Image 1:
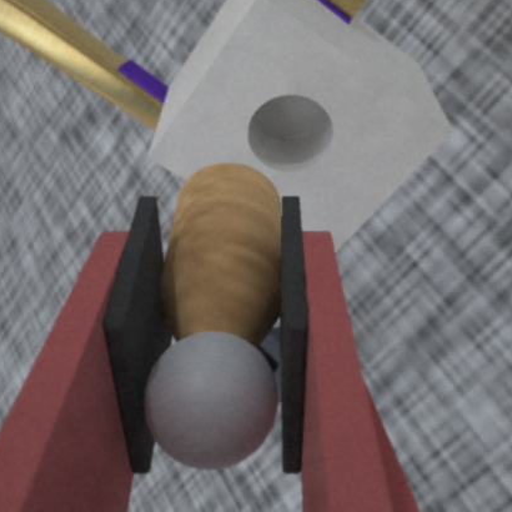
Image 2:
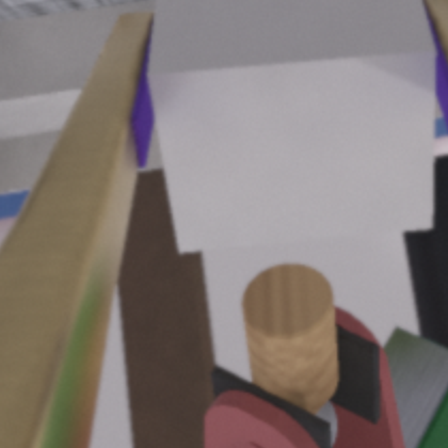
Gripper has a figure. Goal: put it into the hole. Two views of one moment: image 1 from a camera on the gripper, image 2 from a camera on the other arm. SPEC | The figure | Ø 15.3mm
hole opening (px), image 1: (290, 134)
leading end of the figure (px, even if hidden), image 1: (229, 205)
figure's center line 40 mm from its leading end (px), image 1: (208, 431)
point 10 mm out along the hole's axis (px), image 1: (292, 162)
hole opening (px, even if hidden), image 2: (305, 149)
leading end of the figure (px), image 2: (287, 297)
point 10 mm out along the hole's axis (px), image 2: (308, 193)
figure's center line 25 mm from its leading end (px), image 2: (296, 389)
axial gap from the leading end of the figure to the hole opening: 24.7 mm
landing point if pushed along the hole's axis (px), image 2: (277, 191)
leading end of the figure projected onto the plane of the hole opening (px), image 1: (236, 129)
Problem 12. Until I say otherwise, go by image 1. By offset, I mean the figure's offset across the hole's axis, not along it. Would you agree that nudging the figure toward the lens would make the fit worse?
Yes
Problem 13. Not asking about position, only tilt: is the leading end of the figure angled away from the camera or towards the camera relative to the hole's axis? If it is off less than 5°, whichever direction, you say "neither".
neither
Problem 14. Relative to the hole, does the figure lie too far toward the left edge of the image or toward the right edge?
It lies too far toward the left edge.
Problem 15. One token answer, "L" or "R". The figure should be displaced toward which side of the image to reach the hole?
R
